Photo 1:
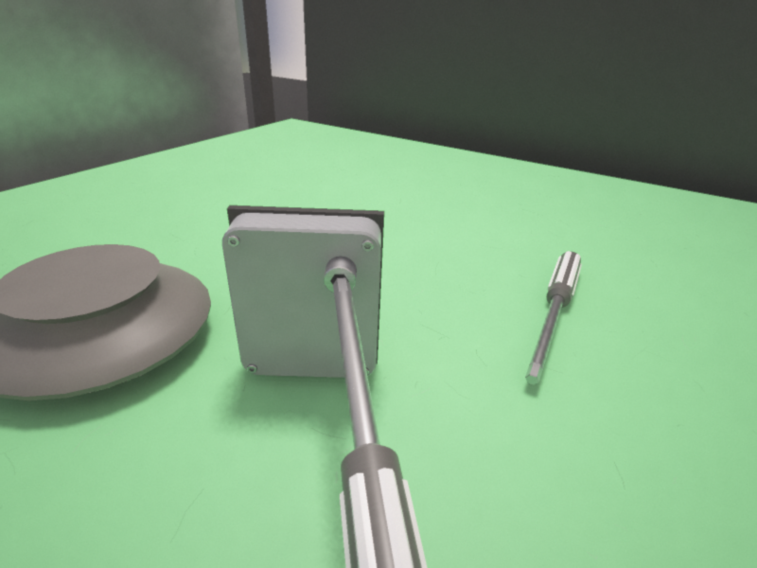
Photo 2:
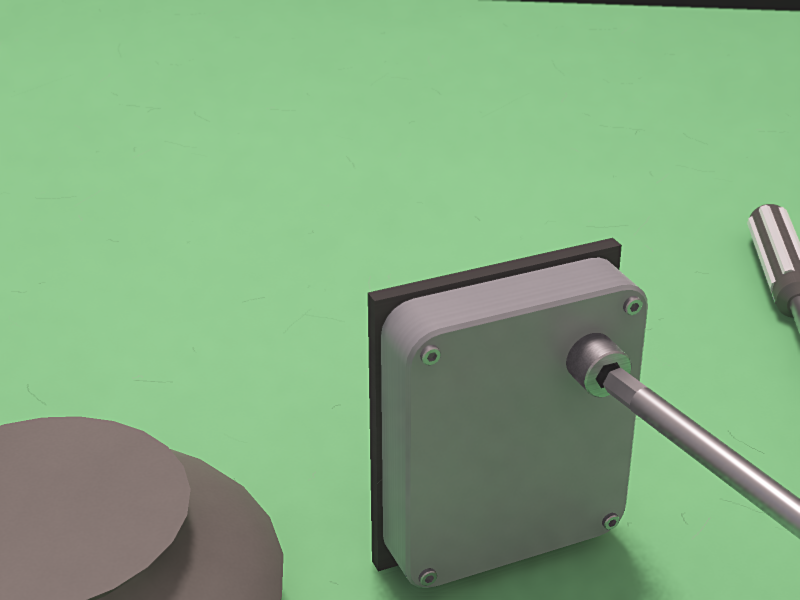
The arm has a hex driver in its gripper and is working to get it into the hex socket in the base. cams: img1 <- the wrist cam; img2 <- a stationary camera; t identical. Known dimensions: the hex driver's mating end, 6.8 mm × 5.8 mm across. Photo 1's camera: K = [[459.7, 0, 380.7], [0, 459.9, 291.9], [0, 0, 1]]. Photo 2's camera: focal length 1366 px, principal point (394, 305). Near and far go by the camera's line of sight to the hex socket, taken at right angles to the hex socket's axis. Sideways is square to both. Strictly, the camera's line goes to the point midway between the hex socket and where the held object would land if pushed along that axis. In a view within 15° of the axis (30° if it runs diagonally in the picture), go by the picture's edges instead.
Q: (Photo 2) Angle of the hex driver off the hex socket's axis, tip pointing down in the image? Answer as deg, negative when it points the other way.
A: 6
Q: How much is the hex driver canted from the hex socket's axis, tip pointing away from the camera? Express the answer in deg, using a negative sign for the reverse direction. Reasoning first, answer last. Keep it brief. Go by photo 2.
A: If it were straight, the hex driver would be seen about 47° from end-on
It's seen about 53° from end-on
Its back end leans 53 - 47 = 6° farther from the camera, so its tip points closer to the camera
=> -6
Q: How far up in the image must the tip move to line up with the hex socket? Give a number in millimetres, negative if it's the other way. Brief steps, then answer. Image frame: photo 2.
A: Tip at (612, 379), hex socket at (609, 375)
Gap along the axis ≈ 0.6 mm
Pushed straight in, it lands at (611, 377)
Its miss has a component of 0.0 px up in the image
Scale that way ≈ 4.26 px/mm
Offset = 0.0 / 4.26 = 0.0 mm
=> 0.0
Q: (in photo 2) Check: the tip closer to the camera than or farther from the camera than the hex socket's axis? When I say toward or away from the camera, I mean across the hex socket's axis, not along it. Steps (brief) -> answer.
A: Photo 2: tip at (612, 379), hex socket at (609, 375)
Photo 1: tip at (341, 284), hex socket at (339, 281)
Let g be the gap along the axis, d the offset away from photo 2's camera, and s the offset downward in photo 2
s ≈ 0.0 mm
In photo 2 it looks 1.2 mm out along the axis: 0.73 g + 0.69 d = 1.2
In photo 1 it looks 0.9 mm across the axis (right is positive): 0.74 d - 0.67 s = 0.9
Solving: g = 0.5 mm, d = 1.2 mm
=> farther
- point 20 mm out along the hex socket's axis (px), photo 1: (335, 309)
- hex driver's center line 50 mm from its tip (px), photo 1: (354, 369)
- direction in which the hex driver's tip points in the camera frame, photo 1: [-0.15, -0.54, 0.83]
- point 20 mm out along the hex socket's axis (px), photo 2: (655, 421)
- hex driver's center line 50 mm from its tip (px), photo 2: (768, 495)
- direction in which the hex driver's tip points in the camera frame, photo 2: [-0.54, -0.45, 0.72]
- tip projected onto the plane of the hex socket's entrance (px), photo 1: (341, 283)
